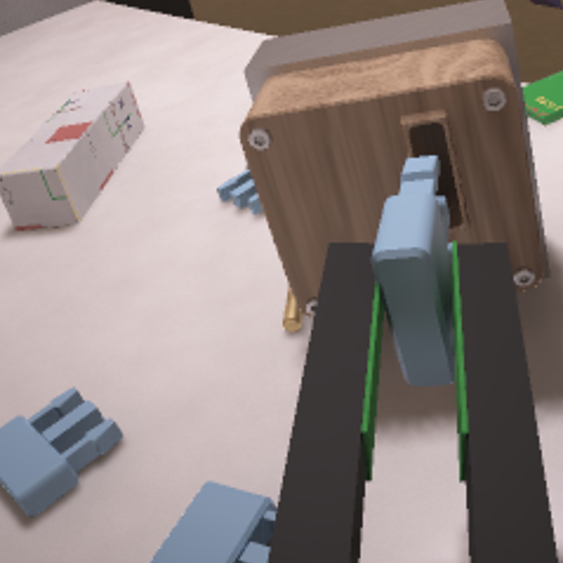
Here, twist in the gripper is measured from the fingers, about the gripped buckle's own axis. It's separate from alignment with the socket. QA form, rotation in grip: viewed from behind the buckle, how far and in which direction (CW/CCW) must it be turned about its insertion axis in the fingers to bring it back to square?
10° CW
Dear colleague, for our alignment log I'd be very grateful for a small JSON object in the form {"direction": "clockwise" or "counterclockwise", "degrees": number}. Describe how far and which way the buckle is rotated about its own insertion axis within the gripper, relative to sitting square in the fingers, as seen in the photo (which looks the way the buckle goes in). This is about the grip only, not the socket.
{"direction": "counterclockwise", "degrees": 10}
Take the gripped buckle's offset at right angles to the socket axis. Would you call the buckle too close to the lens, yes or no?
Yes
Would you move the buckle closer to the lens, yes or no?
No
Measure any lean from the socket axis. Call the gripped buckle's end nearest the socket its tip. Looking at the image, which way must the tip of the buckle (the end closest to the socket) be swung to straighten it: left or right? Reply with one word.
left
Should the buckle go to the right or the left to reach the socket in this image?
The right
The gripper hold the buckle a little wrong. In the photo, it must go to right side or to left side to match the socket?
Right side
